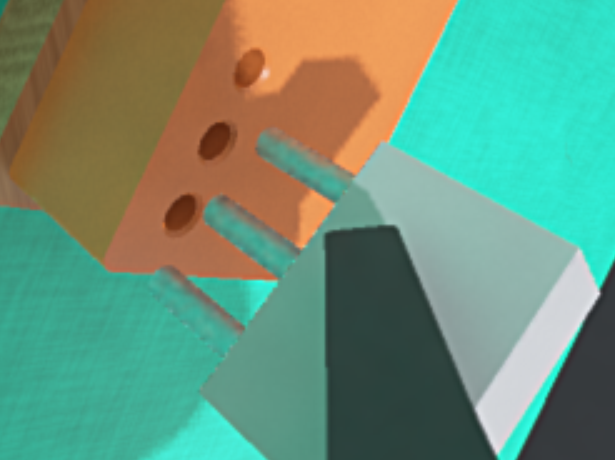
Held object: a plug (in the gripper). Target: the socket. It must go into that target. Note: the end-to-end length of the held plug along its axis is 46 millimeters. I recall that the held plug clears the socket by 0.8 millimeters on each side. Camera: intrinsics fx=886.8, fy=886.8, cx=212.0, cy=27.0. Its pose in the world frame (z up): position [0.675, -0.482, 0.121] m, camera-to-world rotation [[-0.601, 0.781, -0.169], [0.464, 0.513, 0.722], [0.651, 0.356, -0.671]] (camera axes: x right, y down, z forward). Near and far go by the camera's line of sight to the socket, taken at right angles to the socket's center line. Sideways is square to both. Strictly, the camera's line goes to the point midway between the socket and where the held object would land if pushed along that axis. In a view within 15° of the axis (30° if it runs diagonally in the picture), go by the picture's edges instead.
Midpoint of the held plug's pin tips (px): (216, 209)
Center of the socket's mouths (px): (218, 143)
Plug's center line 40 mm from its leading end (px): (454, 384)
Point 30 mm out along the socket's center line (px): (374, 249)
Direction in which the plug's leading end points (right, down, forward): [-0.64, -0.33, 0.69]
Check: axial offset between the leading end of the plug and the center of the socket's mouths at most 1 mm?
No
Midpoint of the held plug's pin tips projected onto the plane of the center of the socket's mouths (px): (181, 183)
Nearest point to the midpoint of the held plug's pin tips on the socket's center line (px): (253, 167)
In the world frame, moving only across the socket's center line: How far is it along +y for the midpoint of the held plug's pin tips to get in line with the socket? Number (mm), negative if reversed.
1.2
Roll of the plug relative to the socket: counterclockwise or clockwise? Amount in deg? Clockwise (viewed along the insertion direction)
Clockwise, 21 degrees
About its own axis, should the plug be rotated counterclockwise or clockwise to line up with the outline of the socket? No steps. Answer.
Counterclockwise
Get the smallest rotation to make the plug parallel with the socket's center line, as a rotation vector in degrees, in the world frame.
[-2, 1, 0]
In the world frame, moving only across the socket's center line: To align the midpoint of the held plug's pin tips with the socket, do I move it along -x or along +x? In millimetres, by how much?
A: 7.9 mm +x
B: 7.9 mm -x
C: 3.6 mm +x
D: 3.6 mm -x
B
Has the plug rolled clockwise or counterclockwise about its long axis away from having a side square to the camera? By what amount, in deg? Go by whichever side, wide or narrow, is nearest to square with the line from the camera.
Clockwise, 4 degrees
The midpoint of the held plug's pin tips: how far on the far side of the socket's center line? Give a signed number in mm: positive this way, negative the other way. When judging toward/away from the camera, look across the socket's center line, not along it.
-1.6
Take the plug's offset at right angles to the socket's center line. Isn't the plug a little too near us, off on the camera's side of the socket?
Yes
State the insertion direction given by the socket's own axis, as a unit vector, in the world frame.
[0.00, 0.00, -1.00]
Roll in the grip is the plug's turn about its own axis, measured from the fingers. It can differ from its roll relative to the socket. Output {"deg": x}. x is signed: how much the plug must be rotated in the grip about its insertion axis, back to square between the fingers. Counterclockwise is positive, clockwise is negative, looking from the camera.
{"deg": -22}
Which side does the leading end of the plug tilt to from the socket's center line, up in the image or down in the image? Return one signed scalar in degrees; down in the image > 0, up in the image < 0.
1
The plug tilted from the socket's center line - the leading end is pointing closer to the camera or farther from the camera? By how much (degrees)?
Farther, 2 degrees
